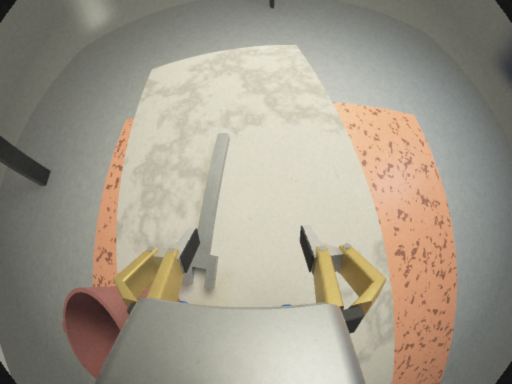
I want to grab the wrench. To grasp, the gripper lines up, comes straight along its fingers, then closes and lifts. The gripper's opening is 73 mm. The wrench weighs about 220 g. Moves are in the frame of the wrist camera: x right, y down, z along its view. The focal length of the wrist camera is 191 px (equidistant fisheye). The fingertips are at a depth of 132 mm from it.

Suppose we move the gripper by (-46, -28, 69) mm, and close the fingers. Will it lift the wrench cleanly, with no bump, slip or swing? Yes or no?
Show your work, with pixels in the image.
Open fingertips: (177, 195) and (241, 193)
Their height above the table: 12 mm
Way in: clear.
The fingers overlap it by 1 mm from their tips.
Width at the pads: 15 mm
Once gripped, the pads press on it about 10° from head-on.
Weight: about 220 g
Center of mass: (209, 210)
The pads can hold that.
Answer: Yes

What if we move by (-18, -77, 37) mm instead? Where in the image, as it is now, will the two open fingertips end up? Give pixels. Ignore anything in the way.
(192, 144) and (270, 139)

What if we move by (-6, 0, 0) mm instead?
(191, 235) and (291, 233)
